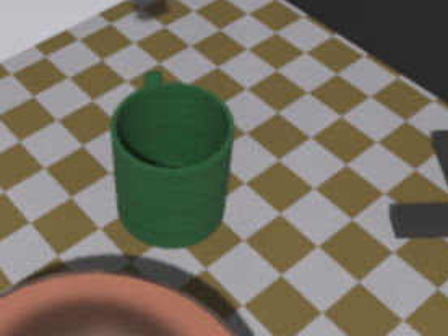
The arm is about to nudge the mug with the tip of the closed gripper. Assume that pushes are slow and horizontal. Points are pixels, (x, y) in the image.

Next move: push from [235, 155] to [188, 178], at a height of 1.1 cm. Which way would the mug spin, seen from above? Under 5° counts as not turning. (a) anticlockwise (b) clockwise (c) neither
c
